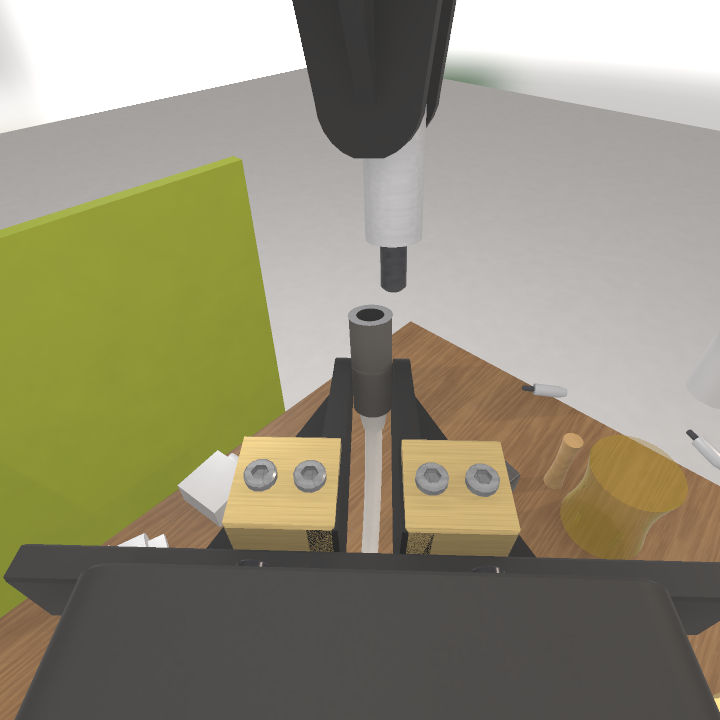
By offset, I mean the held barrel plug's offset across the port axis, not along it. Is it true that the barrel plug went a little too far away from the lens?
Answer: Yes
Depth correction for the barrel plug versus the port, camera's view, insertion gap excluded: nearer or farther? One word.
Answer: nearer
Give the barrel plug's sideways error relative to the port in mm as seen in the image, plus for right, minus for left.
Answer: +5.1 mm
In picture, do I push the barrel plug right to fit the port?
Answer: No
